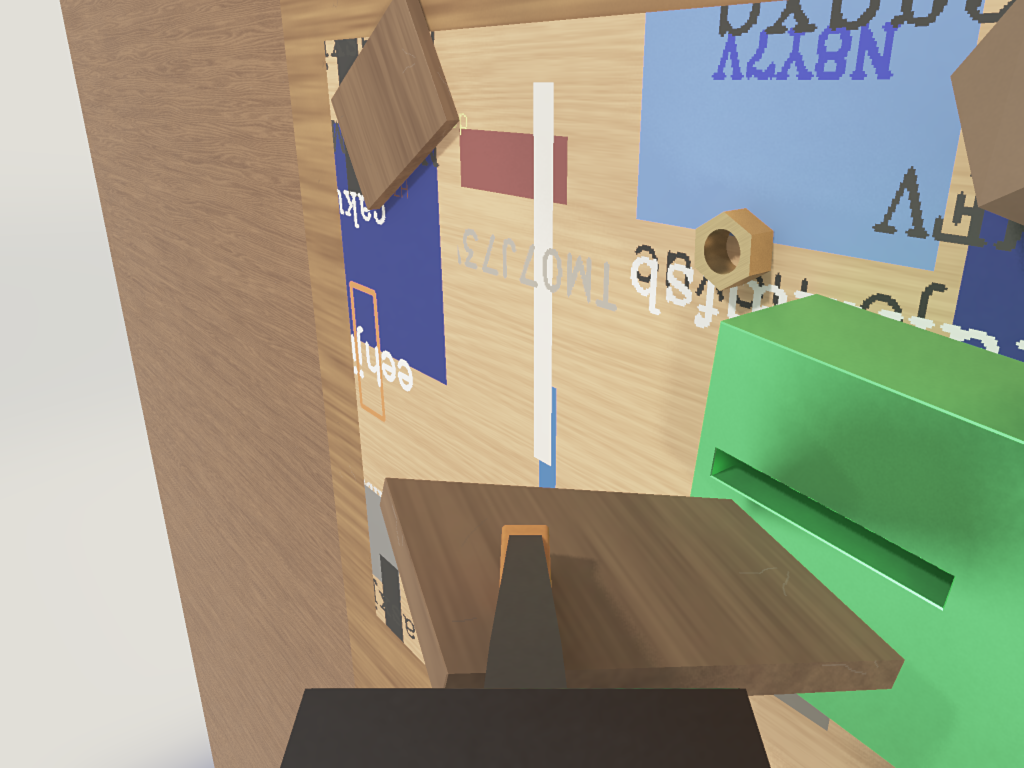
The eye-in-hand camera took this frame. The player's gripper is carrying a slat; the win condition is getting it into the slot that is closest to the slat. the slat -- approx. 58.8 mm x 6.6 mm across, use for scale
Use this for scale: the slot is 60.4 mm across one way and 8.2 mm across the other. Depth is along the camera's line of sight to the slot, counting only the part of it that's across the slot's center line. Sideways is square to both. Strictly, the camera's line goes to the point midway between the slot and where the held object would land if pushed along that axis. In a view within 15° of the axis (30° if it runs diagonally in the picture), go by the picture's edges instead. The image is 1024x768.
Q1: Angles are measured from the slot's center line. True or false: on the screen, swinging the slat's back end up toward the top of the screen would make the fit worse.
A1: True

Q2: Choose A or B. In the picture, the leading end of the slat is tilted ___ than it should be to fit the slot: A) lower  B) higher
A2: A

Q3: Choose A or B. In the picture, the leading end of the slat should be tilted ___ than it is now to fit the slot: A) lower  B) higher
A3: B

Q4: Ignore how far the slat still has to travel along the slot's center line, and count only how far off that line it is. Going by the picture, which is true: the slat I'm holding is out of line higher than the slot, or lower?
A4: lower

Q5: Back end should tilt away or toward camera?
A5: toward
